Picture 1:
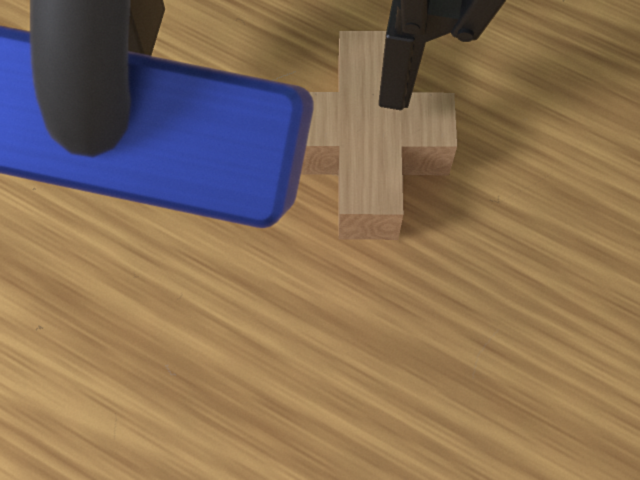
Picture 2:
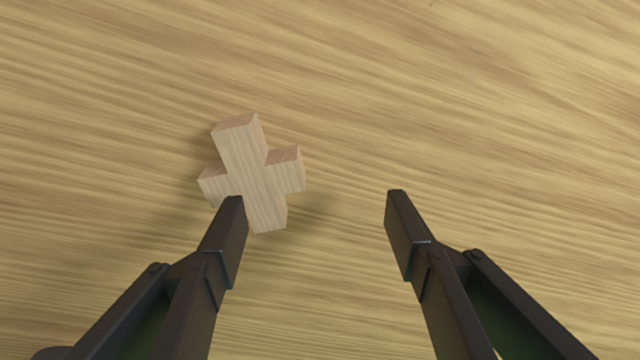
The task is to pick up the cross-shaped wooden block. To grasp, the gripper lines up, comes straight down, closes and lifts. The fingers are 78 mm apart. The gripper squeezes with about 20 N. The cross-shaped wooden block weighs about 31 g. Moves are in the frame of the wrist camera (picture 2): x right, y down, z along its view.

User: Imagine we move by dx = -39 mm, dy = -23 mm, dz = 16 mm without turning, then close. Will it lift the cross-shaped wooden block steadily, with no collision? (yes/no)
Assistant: yes
